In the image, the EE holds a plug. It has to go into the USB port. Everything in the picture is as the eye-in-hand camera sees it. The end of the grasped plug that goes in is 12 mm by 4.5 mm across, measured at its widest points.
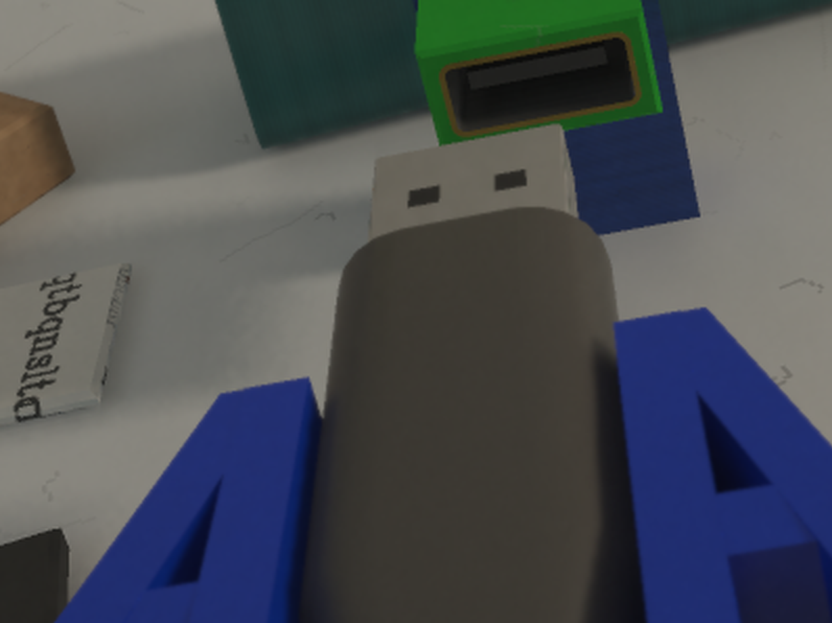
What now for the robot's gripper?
Move the plug 5 mm right. Then guide it straight in.

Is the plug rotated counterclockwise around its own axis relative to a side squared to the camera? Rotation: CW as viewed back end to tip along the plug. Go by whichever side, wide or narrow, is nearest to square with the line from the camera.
yes
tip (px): x=474, y=168
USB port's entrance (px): x=540, y=85
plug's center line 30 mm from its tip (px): x=476, y=512
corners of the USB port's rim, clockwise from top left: x=443, y=70, x=623, y=35, x=636, y=99, x=459, y=133
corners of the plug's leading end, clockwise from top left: x=374, y=156, x=561, y=120, x=574, y=181, x=390, y=215
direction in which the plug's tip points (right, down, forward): [0.00, -0.38, 0.93]
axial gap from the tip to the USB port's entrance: 10 mm
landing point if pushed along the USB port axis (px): x=474, y=90
